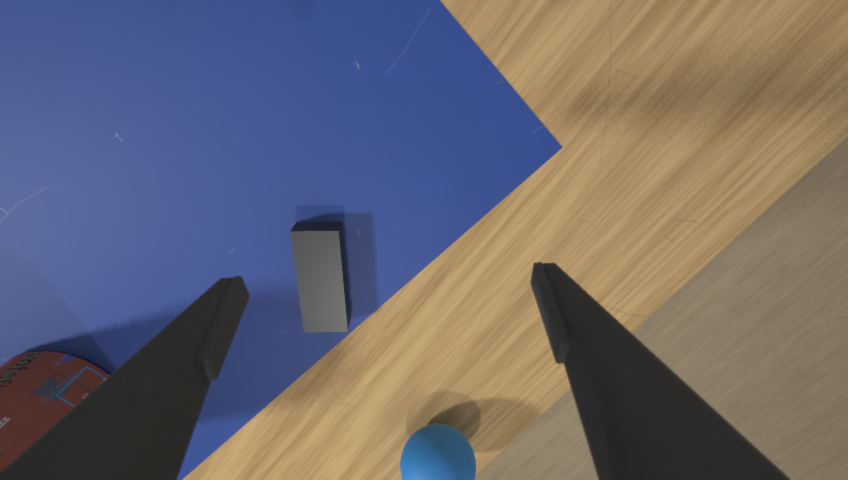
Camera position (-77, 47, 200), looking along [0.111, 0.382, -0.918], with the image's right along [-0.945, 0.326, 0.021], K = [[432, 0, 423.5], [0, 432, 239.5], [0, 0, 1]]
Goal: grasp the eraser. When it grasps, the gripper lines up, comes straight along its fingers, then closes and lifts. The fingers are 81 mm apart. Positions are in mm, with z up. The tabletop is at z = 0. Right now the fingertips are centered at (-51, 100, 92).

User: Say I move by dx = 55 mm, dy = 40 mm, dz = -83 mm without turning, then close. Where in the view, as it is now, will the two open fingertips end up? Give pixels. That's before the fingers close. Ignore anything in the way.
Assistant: (246, 302) and (405, 294)

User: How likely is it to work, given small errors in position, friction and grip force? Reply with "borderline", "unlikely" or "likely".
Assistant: likely

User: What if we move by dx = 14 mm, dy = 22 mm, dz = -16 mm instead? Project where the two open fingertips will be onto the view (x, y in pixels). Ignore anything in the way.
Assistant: (256, 327) and (493, 316)

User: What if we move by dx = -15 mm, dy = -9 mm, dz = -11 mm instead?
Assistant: (292, 225) and (565, 212)

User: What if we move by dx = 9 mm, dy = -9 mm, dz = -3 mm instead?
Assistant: (206, 264) and (491, 251)

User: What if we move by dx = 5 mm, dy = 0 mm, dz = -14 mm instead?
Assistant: (248, 268) and (506, 256)

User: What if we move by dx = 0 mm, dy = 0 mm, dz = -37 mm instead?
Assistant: (282, 235) and (506, 225)

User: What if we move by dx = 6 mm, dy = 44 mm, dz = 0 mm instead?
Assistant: (296, 402) and (545, 391)

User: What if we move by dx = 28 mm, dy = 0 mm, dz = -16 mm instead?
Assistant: (187, 286) and (436, 274)

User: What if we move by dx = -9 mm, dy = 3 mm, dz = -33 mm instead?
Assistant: (307, 237) and (535, 227)
